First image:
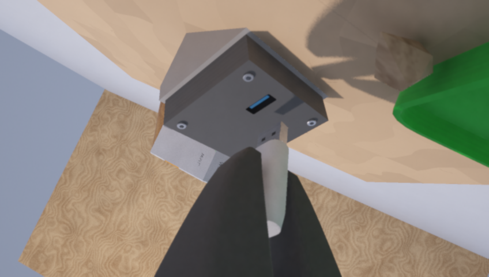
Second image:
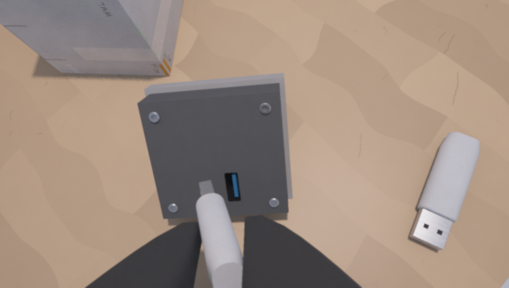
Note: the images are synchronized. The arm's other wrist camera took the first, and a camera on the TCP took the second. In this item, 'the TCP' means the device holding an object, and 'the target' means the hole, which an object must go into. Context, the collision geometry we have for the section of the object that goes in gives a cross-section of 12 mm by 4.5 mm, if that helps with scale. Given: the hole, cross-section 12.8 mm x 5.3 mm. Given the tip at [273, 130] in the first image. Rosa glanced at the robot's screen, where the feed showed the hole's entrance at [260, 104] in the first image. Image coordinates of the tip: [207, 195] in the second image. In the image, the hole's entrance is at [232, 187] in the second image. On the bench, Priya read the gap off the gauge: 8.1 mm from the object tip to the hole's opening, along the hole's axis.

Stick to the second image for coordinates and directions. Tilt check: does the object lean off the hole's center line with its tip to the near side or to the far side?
Far side
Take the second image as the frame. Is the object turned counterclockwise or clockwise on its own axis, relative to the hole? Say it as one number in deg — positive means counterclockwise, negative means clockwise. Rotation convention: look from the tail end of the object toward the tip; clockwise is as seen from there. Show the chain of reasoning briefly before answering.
Across its tip, its midline runs from [201, 196] to [213, 193]
Matched to the hole, that would run from [201, 196] to [213, 193]
So it's rolled about 0°
So: 0
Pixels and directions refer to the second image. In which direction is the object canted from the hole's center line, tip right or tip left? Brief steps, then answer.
Tip at [207, 195]
30 mm back along its center line: [219, 242]
If it were straight, that would be at [188, 246]
The difference has a component of 28.3 px right
At about 3.39 px/mm, that's 28.3 / 3.39 = 8.3 mm
Its tail end leans asin(8.3 / 30) = 16° that way, so its tip points left
So: Left
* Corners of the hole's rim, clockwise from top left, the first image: [244, 109], [268, 93], [277, 99], [253, 114]
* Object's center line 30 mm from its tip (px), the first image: [266, 187]
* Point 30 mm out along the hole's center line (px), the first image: [269, 168]
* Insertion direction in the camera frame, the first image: [-0.07, -0.82, 0.57]
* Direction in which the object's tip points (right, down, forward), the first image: [0.14, -0.66, 0.73]
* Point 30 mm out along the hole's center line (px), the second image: [221, 233]
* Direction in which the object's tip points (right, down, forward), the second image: [-0.24, -0.33, 0.91]
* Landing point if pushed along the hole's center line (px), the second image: [210, 184]
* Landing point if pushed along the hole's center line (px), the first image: [271, 115]
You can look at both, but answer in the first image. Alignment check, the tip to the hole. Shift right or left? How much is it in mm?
Left, 3.5 mm
